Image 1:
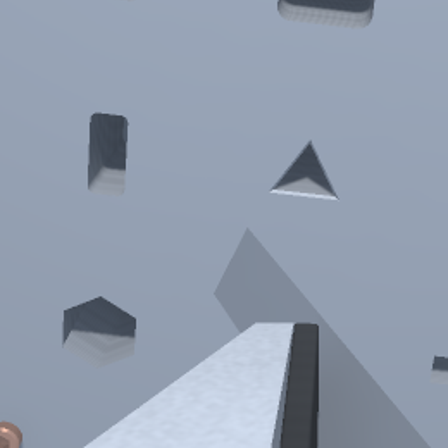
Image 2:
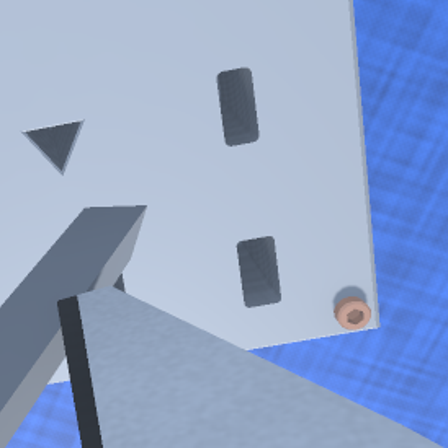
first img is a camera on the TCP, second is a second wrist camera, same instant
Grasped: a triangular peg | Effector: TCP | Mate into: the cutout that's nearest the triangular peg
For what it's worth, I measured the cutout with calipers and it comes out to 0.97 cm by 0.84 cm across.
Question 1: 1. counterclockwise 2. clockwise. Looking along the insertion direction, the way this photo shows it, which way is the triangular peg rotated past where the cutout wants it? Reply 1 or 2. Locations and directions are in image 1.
1
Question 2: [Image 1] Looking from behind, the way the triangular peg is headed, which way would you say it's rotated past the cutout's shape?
Counterclockwise.
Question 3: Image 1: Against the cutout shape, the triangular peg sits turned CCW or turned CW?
CCW
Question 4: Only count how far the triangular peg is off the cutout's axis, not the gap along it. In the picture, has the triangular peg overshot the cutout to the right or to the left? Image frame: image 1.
It has overshot to the left.
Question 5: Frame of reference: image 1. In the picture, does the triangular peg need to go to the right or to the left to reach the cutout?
It needs to go to the right.
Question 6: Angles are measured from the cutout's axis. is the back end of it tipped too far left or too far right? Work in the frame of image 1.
right
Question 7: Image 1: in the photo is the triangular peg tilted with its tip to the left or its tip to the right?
left
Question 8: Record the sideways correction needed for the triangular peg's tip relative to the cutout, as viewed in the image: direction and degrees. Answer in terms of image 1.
Right, 31°
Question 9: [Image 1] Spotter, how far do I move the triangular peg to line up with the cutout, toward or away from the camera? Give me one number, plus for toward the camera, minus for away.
-0.9 mm
